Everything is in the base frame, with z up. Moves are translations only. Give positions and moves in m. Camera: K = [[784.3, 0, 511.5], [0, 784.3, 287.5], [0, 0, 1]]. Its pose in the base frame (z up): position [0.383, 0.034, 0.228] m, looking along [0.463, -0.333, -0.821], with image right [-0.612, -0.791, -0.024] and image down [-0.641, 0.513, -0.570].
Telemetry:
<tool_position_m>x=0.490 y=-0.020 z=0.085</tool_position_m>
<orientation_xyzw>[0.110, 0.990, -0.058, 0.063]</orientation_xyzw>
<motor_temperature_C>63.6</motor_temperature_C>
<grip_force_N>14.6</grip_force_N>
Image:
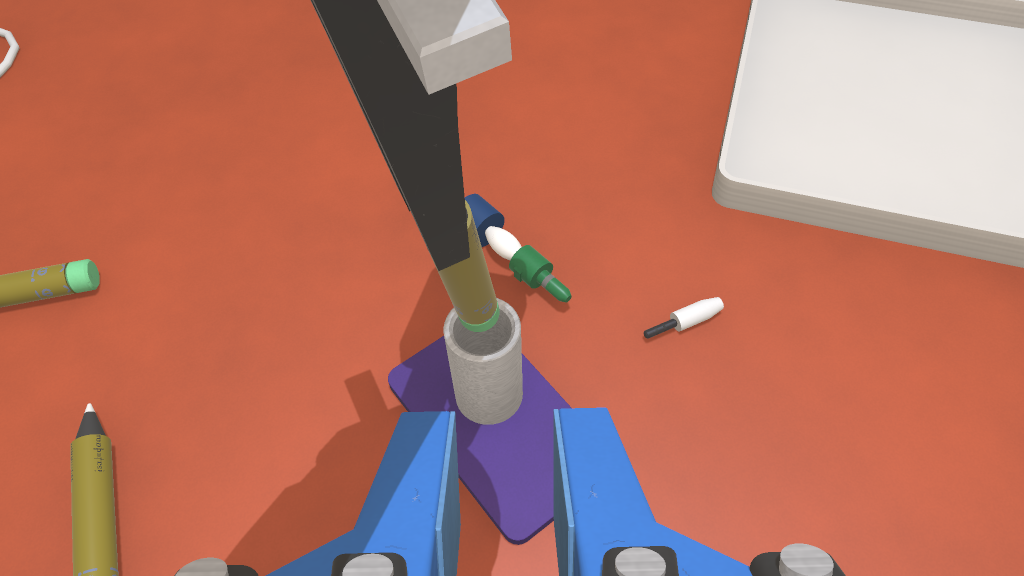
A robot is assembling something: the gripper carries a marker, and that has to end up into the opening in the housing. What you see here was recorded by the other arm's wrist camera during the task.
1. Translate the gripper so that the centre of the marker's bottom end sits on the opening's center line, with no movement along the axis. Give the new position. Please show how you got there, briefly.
Now at x=0.490 y=-0.020 z=0.085
Move by x=-0.001 y=0.000 z=0.000
x: 0.490 - 0.001 = 0.489
y: -0.020 + 0.000 = -0.020
z: 0.085 + 0.000 = 0.085
Answer: x=0.489 y=-0.020 z=0.085
